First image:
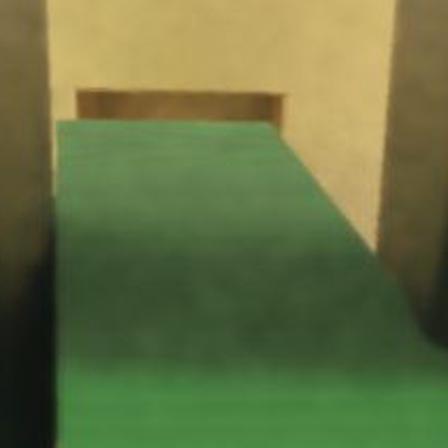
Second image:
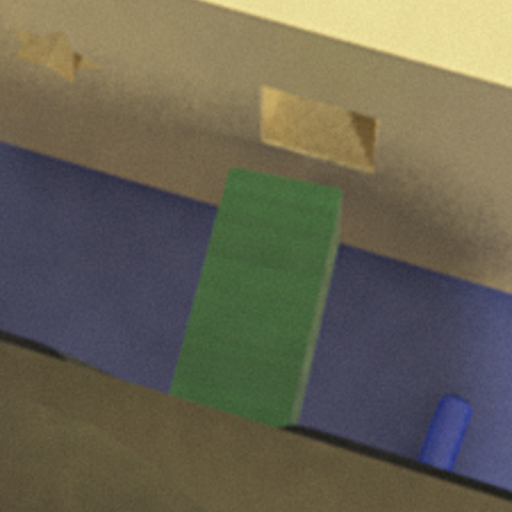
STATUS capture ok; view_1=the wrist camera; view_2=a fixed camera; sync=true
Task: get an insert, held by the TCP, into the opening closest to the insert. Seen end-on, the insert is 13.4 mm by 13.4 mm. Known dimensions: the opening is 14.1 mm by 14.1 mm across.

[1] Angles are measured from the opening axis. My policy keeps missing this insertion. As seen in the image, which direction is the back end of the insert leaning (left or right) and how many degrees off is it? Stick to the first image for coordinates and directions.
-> Right, 5 degrees
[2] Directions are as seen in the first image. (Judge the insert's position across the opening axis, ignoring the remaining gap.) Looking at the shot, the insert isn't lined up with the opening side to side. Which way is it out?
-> Left
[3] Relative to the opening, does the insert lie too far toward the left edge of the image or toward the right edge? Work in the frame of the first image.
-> It lies too far toward the left edge.
